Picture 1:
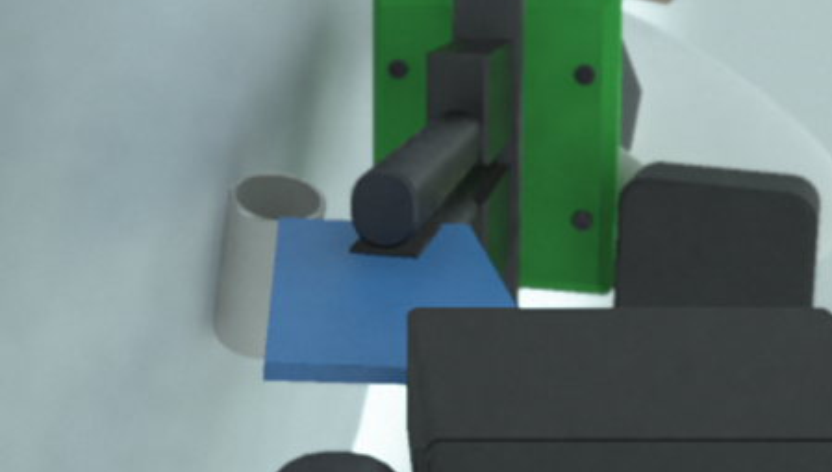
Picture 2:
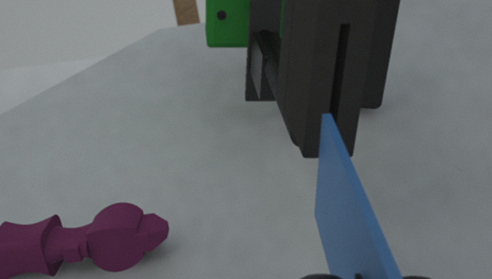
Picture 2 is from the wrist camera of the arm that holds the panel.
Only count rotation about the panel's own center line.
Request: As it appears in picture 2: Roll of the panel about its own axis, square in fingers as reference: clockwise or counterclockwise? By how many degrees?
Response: 3° counterclockwise
